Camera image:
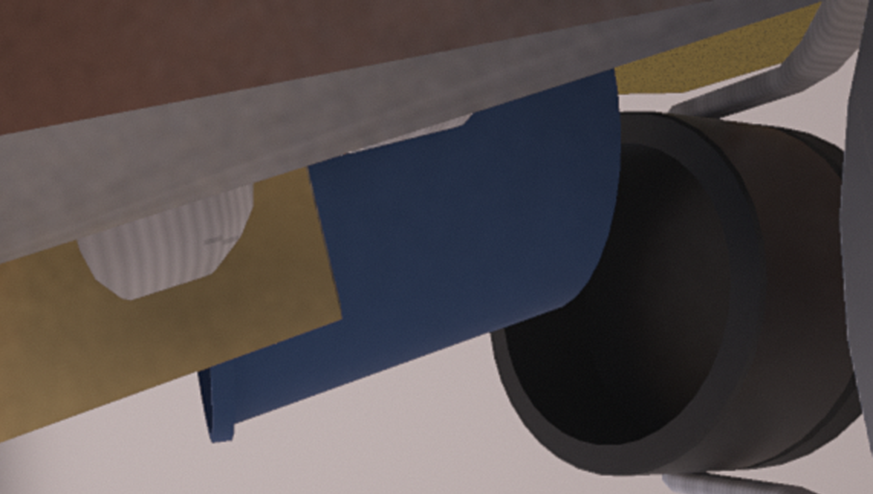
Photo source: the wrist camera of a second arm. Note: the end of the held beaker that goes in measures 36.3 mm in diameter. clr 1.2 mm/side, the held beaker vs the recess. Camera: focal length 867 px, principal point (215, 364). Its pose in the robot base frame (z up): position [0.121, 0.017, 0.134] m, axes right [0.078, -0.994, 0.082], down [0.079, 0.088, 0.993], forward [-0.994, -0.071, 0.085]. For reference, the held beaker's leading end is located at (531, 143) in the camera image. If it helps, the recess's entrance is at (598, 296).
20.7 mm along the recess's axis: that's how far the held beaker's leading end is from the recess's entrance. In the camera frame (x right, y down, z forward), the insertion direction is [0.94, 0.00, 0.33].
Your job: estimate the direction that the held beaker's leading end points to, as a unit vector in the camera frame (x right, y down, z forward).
[0.99, -0.12, 0.05]
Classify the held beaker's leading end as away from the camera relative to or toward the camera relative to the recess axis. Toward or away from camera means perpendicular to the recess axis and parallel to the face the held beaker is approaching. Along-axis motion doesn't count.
toward
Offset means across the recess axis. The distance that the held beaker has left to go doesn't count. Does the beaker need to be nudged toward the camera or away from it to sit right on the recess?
Away from it
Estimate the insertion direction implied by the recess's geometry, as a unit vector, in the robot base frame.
[-0.25, -0.96, 0.11]
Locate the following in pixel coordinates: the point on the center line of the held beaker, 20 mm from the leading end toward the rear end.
(350, 163)
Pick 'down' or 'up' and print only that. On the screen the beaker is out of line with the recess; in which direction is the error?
up
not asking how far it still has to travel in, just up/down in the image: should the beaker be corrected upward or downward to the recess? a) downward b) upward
a
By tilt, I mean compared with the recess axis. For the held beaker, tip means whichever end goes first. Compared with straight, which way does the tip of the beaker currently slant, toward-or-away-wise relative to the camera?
Toward the camera
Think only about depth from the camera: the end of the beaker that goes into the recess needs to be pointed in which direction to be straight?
Away from the camera
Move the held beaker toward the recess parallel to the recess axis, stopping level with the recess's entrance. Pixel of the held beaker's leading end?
(678, 158)
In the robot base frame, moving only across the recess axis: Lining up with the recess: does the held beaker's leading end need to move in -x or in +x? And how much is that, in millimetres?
-x, 10.9 mm
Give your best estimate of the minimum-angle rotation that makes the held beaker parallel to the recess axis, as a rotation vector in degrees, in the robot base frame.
[-8, 0, -15]
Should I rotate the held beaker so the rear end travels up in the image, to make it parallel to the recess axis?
yes
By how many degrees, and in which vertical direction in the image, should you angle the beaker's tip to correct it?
10° down
